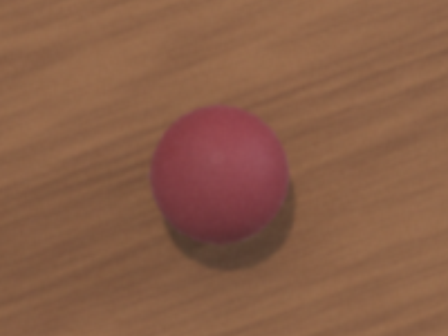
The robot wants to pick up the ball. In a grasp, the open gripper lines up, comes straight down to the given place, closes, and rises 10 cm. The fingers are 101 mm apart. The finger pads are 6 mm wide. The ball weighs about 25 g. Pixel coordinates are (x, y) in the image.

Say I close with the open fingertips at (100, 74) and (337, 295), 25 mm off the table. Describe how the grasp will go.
It's held firmly, and lifts cleanly.
